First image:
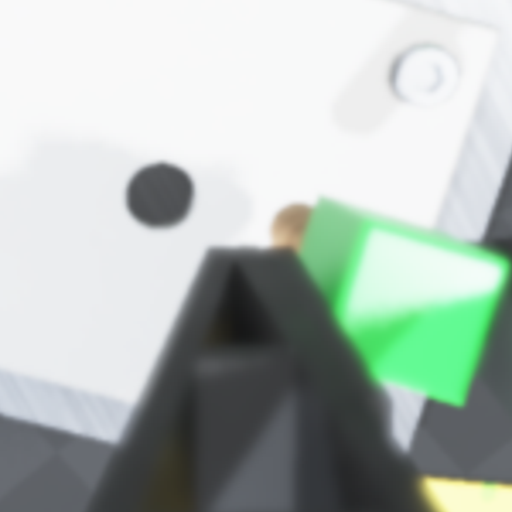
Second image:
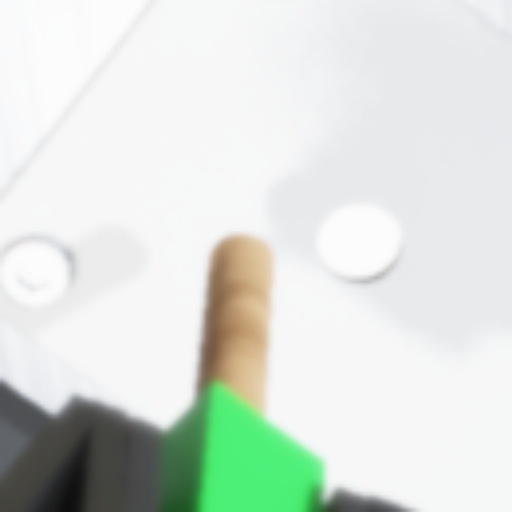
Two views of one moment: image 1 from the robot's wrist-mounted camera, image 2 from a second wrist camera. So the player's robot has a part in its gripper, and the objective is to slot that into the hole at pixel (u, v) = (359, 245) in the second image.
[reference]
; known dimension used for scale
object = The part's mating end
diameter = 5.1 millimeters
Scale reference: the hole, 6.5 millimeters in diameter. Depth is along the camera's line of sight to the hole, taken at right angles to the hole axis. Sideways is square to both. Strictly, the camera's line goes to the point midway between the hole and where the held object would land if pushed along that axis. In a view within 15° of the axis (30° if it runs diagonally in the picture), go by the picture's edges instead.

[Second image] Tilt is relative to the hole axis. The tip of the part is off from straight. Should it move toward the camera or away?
away

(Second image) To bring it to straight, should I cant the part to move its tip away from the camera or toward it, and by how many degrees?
Tip away from the camera, 10°

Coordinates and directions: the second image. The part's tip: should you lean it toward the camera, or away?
away

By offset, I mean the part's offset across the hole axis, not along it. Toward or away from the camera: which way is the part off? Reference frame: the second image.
Toward the camera

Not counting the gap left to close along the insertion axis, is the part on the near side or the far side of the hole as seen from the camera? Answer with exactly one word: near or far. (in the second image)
near

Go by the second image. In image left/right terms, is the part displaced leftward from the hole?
Yes

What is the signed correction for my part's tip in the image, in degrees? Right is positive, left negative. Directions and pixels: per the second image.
-5°

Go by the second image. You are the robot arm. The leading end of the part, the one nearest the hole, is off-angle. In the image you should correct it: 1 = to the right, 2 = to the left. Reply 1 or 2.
2

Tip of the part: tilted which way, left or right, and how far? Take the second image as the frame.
5° to the right
